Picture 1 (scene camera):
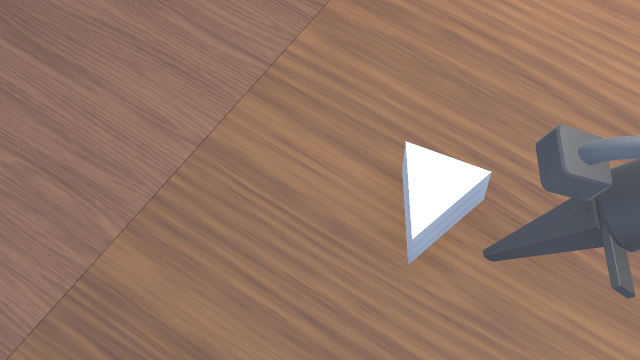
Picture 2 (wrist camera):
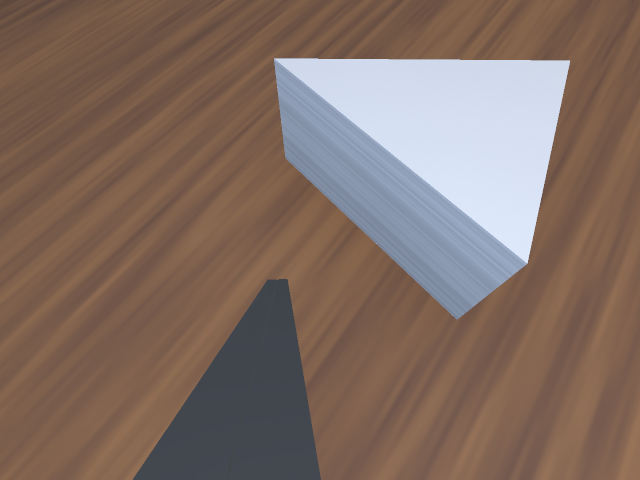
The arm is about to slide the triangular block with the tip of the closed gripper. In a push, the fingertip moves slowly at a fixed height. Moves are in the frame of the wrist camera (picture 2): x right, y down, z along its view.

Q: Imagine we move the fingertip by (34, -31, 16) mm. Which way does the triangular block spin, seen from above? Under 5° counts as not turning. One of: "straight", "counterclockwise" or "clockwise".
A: clockwise
